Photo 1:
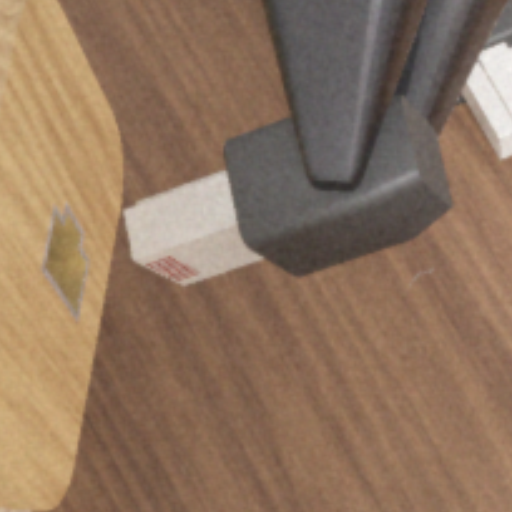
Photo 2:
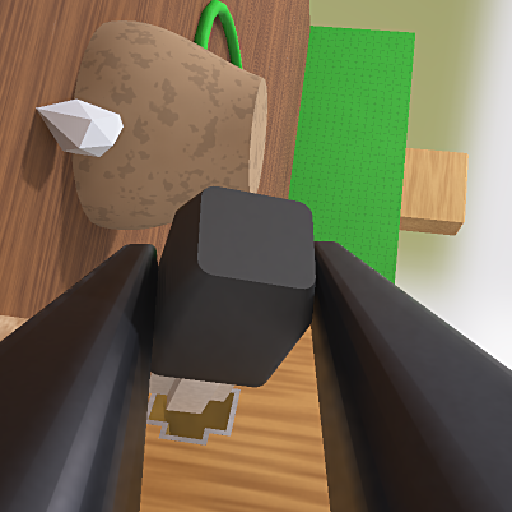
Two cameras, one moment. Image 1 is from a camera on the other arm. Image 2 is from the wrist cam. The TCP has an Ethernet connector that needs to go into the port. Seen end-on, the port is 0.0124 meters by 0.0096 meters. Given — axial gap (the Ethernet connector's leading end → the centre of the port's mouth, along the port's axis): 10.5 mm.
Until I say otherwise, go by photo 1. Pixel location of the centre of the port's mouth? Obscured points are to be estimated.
(66, 264)
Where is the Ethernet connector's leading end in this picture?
(153, 249)
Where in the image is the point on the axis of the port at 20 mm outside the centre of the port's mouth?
(226, 273)
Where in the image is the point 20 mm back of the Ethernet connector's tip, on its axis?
(296, 199)
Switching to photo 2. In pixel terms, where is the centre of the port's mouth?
(192, 406)
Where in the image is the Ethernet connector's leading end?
(185, 376)
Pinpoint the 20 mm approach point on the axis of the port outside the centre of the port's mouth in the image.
(185, 317)
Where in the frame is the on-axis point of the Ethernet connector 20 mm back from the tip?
(217, 313)
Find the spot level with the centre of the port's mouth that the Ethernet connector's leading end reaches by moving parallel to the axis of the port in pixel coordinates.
(189, 420)
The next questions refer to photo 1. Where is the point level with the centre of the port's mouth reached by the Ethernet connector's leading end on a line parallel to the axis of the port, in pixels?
(69, 245)
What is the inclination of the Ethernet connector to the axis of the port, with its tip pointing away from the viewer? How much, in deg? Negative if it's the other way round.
10.0
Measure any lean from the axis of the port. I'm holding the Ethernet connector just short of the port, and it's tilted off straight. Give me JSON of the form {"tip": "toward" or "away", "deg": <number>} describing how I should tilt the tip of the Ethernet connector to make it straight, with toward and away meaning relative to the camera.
{"tip": "toward", "deg": 10.0}
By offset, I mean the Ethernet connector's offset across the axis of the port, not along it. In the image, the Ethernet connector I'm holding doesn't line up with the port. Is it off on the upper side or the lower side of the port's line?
upper
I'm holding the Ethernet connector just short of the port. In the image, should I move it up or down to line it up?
down
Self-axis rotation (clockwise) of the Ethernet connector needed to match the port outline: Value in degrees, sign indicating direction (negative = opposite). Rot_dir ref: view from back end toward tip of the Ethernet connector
11.0
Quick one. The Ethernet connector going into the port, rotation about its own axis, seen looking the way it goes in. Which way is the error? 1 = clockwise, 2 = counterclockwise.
2
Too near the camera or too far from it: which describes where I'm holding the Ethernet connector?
Too far from it.
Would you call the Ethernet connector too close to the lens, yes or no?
No
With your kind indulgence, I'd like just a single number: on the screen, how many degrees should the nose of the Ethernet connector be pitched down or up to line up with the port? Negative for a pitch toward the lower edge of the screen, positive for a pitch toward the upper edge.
+20.3°
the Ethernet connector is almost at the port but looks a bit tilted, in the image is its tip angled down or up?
its tip is angled down.
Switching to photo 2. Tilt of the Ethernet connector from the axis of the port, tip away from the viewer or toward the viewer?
Away
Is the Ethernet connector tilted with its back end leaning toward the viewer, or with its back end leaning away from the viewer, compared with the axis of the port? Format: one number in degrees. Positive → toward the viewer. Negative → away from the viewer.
18.4
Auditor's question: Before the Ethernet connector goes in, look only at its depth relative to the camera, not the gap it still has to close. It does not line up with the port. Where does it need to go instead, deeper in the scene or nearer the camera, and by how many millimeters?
Deeper in the scene, 2.6 mm
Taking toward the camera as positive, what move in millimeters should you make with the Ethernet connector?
-2.6 mm
